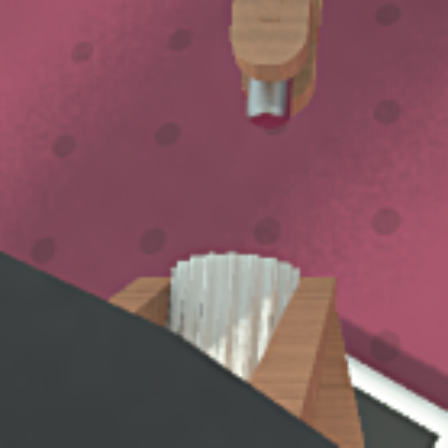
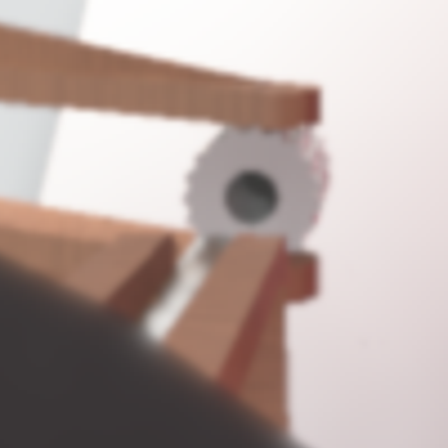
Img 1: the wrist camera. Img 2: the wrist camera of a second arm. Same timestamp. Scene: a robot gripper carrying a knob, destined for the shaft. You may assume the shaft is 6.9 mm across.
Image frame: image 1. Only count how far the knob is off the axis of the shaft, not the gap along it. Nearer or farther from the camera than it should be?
farther
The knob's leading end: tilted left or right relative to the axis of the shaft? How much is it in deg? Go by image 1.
0 degrees
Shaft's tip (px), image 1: [267, 120]
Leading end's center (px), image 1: [238, 274]
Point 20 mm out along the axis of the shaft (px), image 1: [258, 243]
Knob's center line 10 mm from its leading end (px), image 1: [231, 344]
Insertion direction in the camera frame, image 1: [0.00, -0.87, 0.49]
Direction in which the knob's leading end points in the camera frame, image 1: [0.00, -0.87, 0.49]
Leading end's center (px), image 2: [251, 197]
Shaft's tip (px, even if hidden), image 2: [216, 263]
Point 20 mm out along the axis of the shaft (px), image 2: [240, 224]
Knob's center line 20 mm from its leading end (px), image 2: [268, 171]
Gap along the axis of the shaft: 24.5 mm
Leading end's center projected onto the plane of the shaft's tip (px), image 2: [224, 240]
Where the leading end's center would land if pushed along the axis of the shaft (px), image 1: [251, 123]
